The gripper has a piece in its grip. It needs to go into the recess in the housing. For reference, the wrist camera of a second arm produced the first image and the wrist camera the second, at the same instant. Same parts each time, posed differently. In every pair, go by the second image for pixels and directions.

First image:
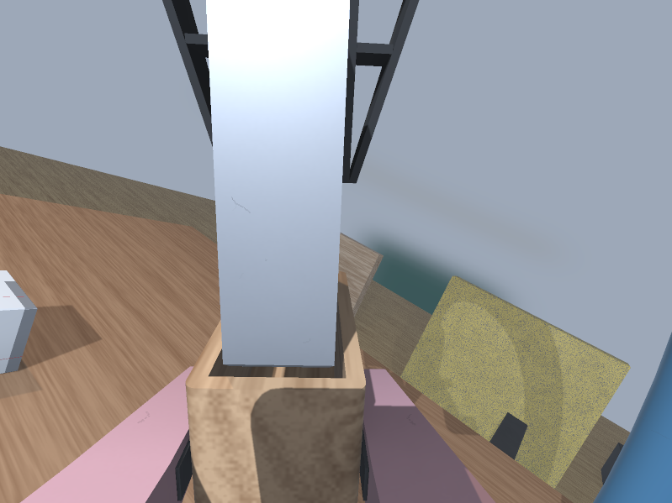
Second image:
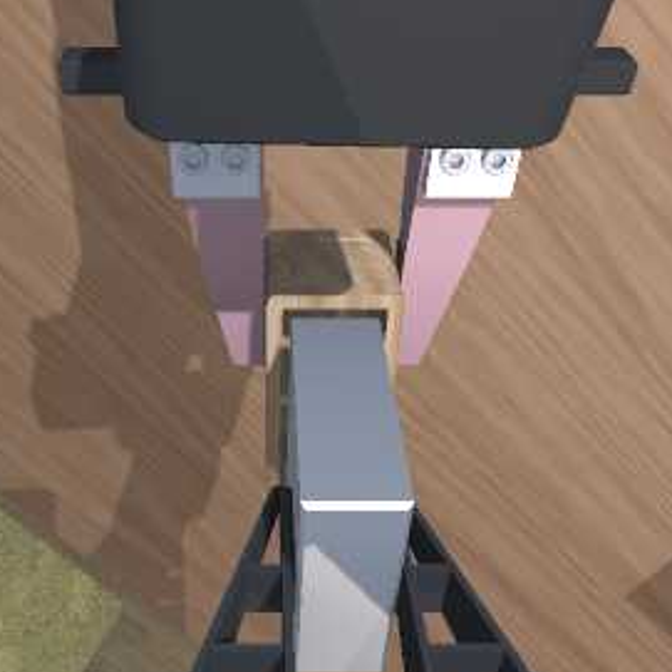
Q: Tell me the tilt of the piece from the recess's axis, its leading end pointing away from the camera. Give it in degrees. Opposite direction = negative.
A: 0
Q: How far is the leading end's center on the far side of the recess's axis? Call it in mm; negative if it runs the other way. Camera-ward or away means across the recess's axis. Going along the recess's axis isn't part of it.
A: 0
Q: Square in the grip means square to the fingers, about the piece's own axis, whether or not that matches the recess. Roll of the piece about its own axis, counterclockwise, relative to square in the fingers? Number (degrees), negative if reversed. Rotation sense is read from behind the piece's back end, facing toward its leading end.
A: 0
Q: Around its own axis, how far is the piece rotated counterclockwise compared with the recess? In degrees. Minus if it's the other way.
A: 0
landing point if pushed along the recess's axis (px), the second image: (328, 407)
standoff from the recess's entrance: 0 mm

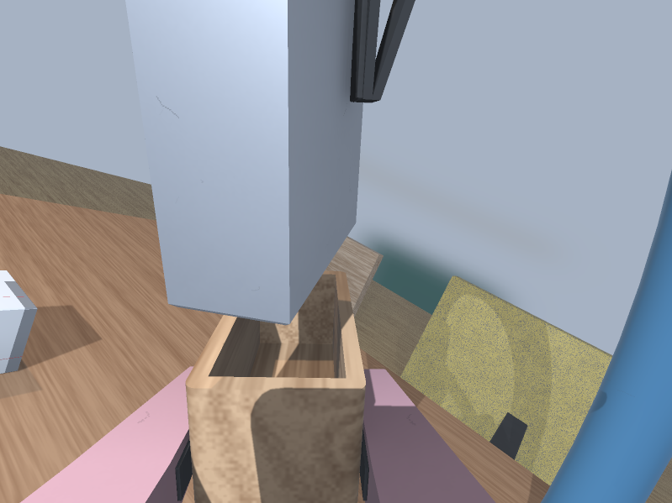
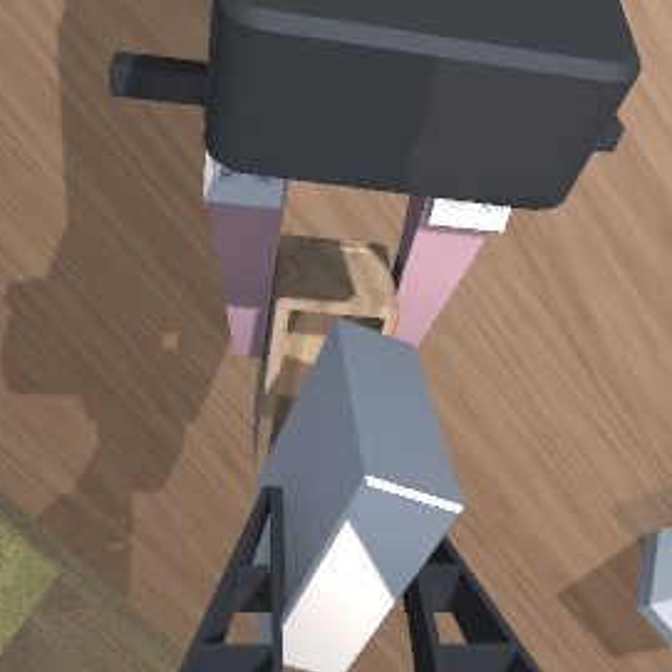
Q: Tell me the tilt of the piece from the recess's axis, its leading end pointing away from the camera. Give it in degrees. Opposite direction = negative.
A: +6
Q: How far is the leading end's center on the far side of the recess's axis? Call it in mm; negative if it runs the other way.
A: -8
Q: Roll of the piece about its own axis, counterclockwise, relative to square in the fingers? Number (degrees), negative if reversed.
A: -21
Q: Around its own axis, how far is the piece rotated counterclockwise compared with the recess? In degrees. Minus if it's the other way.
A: -15
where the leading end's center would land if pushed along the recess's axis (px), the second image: (325, 376)
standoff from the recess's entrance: 16 mm

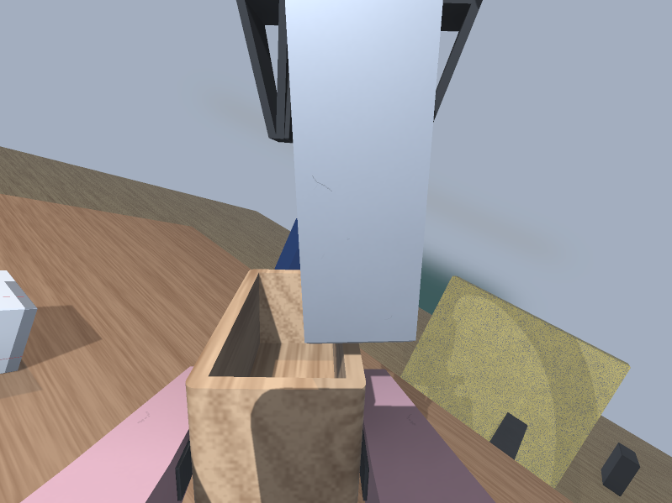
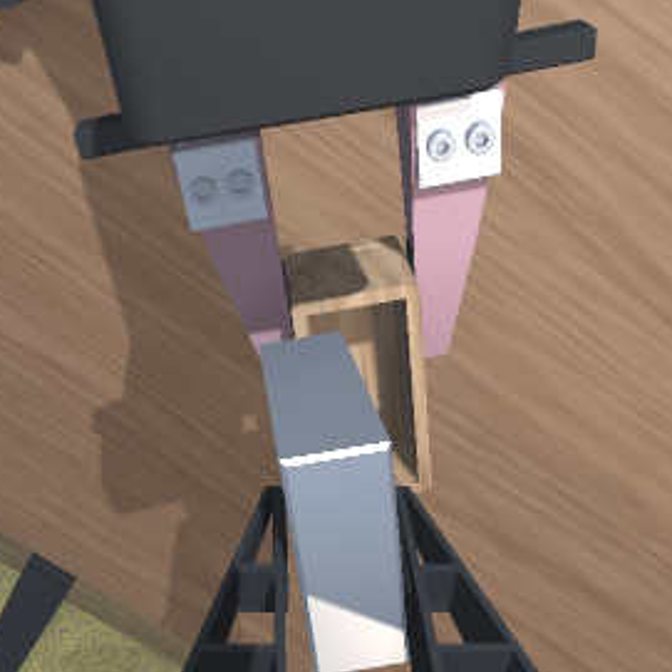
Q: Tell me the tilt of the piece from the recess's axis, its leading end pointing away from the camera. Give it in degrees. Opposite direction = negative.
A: +7
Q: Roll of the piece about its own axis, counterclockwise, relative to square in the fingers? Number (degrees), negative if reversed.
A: +9
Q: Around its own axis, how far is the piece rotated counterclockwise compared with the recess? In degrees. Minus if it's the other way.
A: -1
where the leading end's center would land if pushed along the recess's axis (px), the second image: (310, 415)
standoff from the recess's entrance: 8 mm

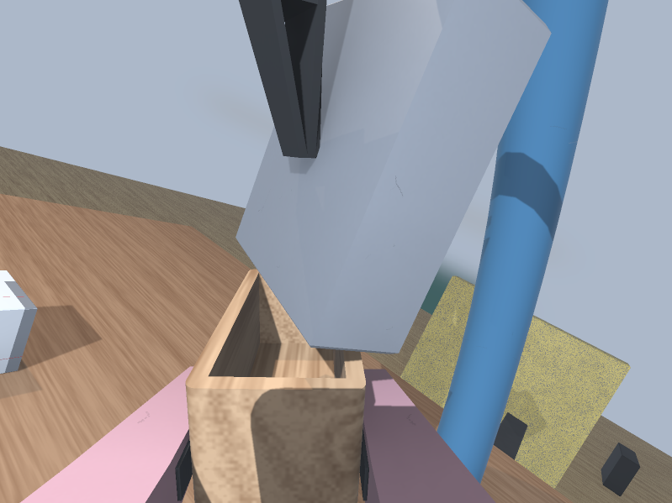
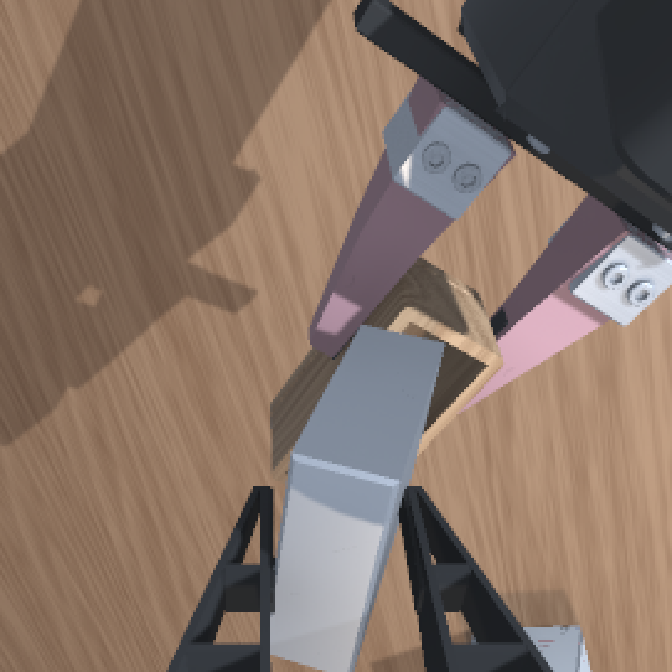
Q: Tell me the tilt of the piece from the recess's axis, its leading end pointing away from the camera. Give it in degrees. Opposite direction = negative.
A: +13
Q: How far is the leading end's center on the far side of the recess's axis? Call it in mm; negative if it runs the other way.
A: -4
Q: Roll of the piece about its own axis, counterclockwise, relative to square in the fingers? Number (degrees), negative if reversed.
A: -6
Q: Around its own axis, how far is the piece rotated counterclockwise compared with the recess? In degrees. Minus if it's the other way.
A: +26
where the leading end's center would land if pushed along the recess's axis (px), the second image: (379, 409)
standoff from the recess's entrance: 7 mm

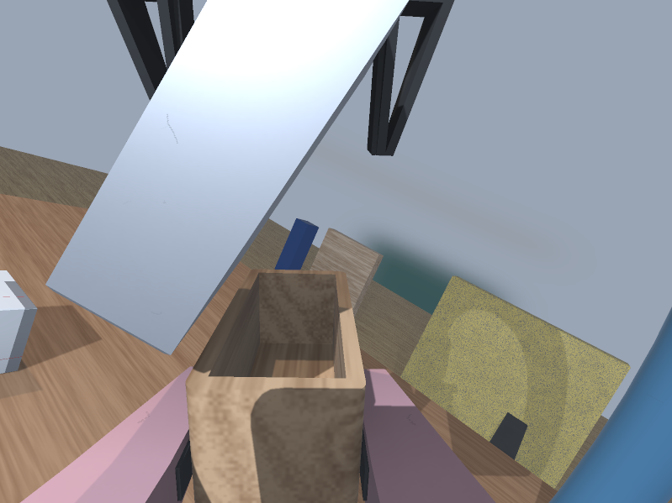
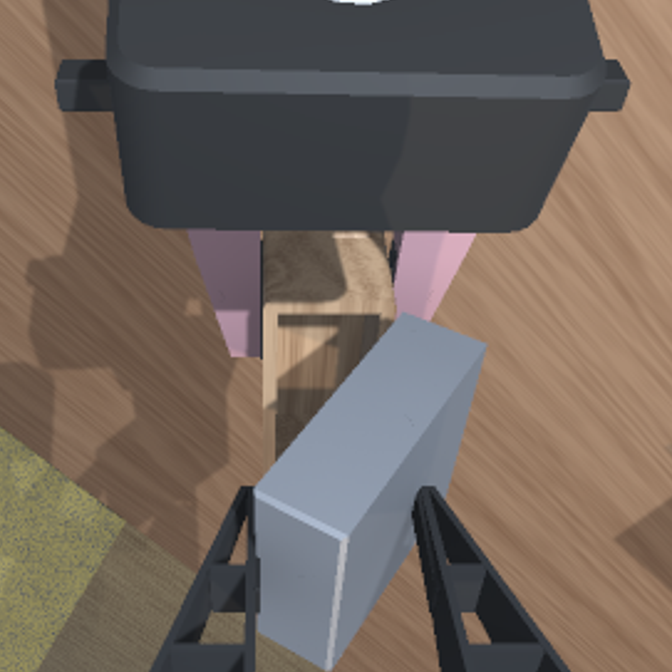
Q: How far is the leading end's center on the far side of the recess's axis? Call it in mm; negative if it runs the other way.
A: -4
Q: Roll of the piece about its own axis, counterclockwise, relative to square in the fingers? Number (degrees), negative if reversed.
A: +1
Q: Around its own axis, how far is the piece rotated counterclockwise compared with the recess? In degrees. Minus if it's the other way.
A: 0
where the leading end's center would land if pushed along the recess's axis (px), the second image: (422, 376)
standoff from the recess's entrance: 12 mm

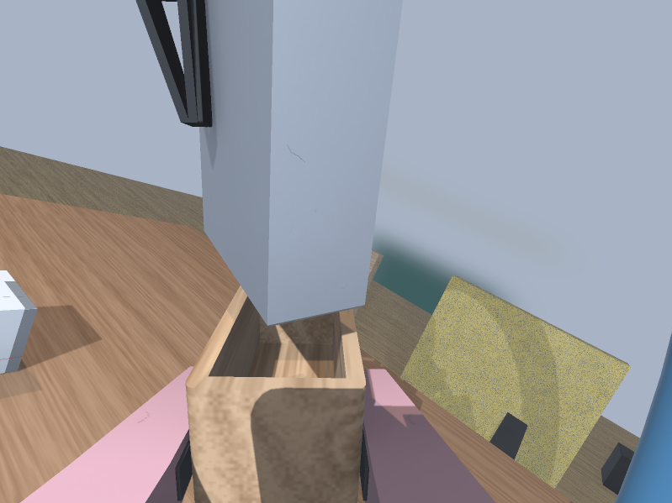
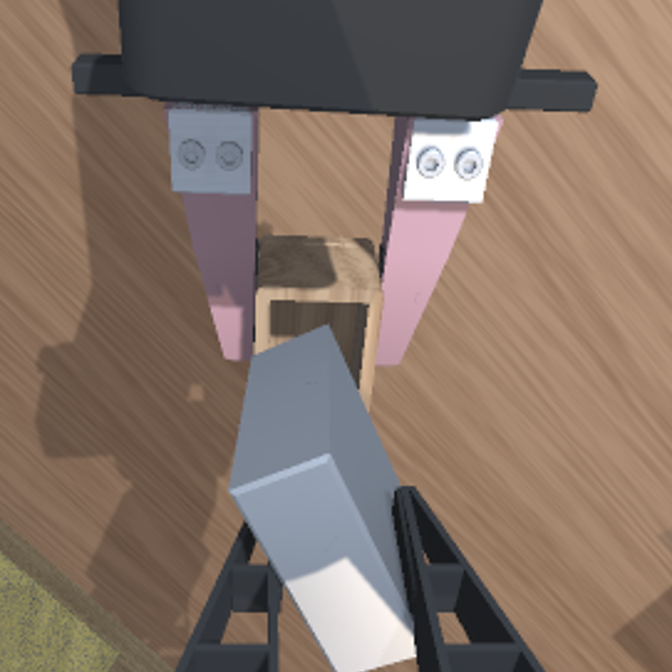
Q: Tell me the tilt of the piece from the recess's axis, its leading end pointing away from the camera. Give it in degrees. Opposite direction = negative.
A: +6
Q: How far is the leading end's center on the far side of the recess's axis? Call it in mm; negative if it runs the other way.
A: +1
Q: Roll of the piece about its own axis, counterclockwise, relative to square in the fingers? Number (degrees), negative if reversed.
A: +26
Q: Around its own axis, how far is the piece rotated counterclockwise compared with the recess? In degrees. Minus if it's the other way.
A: +27
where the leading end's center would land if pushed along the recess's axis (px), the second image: (330, 401)
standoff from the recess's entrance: 11 mm
